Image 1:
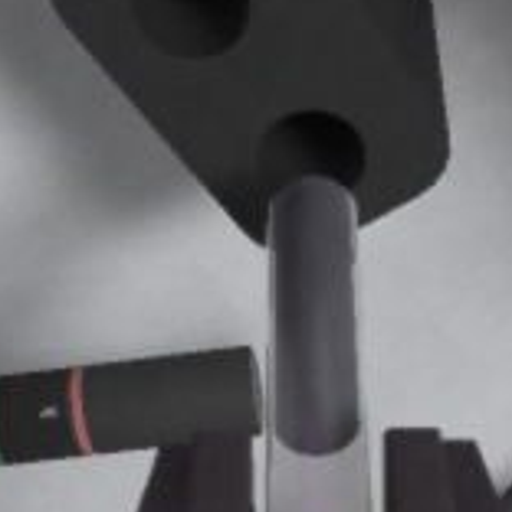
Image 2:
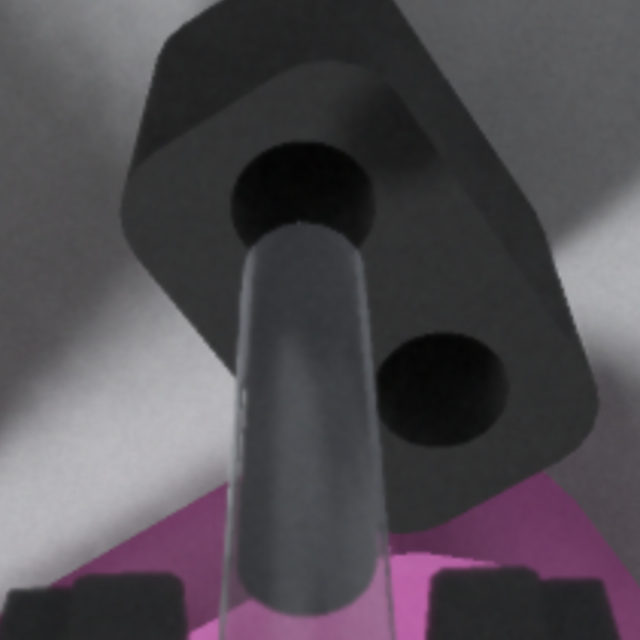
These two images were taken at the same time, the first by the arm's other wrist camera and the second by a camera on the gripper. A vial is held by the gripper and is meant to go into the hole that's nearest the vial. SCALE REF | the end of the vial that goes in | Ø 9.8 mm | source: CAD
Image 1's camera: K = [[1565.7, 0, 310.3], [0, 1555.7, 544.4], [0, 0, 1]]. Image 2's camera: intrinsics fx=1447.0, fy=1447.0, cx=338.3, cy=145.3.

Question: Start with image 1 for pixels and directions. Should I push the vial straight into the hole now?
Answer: Yes. It's lined up and straight, so slide it straight in.
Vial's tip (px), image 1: (312,209)
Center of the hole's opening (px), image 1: (311,158)
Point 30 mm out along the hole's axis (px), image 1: (314,321)
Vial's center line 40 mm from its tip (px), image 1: (317,457)
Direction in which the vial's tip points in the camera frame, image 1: [-0.01, -0.73, 0.68]
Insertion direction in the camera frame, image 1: [-0.01, -0.73, 0.68]
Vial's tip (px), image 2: (303,271)
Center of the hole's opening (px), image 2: (303,207)
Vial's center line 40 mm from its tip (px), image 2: (307,616)
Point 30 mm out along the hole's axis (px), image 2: (305,399)
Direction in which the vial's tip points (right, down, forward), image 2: [-0.03, -0.40, 0.91]
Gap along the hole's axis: 10.9 mm
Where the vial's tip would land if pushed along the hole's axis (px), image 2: (303,211)
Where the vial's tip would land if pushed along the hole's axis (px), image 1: (311,155)
